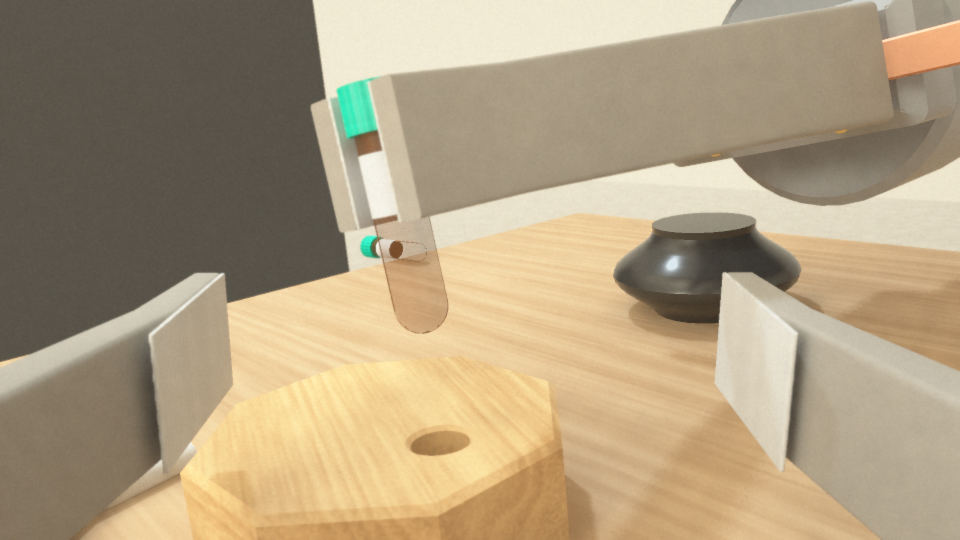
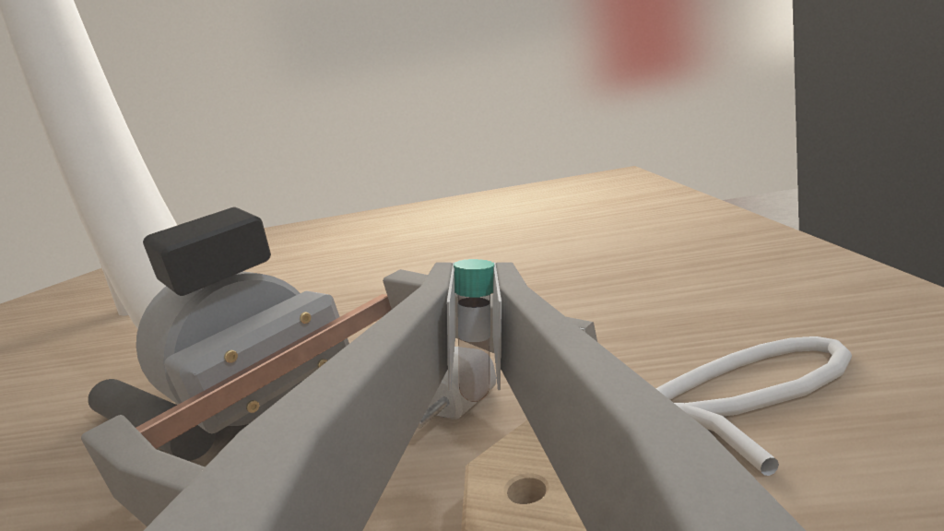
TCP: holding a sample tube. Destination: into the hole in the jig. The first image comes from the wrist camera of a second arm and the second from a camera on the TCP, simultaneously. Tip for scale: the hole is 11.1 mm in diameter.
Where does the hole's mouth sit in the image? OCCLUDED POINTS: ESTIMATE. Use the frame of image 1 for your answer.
(439, 439)
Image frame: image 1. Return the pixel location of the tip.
(427, 332)
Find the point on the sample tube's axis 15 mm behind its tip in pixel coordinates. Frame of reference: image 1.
(406, 240)
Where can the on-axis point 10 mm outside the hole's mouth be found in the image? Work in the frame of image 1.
(434, 388)
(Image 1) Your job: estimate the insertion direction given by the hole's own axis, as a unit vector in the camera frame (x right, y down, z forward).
[0.09, 0.97, 0.24]
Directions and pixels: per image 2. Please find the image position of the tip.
(474, 399)
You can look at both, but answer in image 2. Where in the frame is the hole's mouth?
(526, 488)
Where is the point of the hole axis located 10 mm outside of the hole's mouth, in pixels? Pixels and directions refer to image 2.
(520, 457)
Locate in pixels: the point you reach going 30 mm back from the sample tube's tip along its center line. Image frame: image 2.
(474, 299)
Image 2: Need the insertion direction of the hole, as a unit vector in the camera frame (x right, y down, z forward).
[0.17, 0.96, 0.24]
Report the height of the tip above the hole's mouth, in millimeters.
25 mm
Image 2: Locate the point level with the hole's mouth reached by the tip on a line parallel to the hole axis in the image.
(488, 474)
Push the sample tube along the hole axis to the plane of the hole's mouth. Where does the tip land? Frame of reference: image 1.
(443, 473)
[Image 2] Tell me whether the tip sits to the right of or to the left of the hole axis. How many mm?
left, 10 mm
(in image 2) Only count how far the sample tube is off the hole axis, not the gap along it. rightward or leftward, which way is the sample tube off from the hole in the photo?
leftward
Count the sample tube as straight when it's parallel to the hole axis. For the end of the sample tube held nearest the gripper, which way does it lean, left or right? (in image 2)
right
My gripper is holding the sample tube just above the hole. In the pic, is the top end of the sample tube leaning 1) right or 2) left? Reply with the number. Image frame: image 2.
1
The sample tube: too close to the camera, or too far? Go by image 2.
Too far
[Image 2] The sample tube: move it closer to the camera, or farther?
Closer
